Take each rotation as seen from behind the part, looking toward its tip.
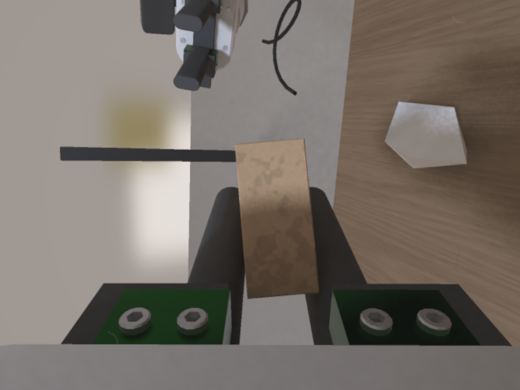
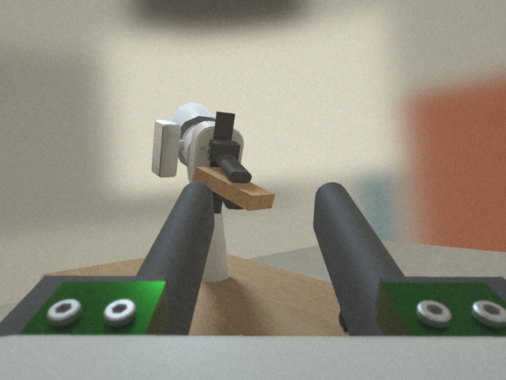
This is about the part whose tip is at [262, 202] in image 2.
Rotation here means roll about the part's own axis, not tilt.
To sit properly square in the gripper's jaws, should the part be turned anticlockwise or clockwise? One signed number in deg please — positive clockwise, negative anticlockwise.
5
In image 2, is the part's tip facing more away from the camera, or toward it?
toward
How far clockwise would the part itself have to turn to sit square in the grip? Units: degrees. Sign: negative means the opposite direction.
5
